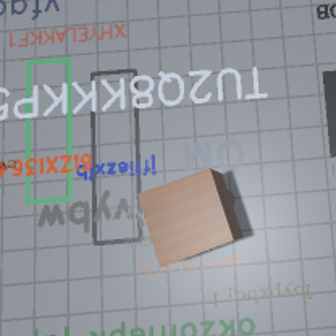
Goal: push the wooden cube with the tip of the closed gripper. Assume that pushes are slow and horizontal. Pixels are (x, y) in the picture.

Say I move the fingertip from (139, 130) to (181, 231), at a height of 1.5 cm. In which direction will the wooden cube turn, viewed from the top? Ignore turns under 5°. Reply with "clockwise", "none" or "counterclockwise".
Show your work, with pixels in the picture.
In the picture, it goes mostly down.
The center of mass is at (193, 216).
The push's line passes left of the center of mass.
Pushing down, left of the center of mass, turns it counterclockwise.
Answer: counterclockwise
